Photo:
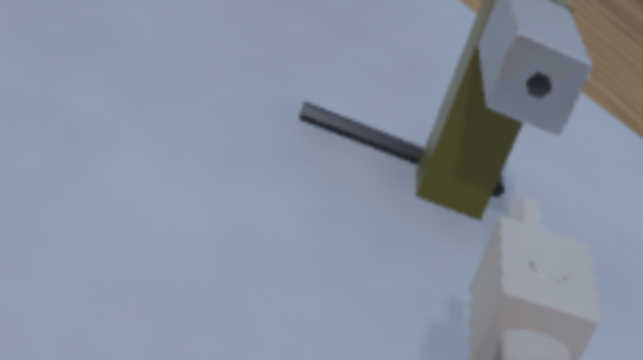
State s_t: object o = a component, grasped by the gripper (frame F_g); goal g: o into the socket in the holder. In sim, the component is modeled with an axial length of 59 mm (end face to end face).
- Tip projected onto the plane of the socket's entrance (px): x=499, y=68

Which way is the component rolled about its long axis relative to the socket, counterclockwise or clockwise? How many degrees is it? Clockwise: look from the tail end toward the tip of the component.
Can't tell exactly from this view: somewhere between 11° clockwise and 17° counterclockwise. I'd look again from closer, or from another side.
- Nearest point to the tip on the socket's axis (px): x=578, y=230
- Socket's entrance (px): x=539, y=85
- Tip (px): x=525, y=209
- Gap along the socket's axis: 54.9 mm

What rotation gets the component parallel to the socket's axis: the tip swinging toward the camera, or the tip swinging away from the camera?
Away

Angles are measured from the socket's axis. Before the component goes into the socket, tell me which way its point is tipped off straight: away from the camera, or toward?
Toward

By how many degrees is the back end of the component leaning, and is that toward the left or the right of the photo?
3°, toward the left.

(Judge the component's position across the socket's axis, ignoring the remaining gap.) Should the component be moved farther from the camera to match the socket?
Yes

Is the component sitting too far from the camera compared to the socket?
No
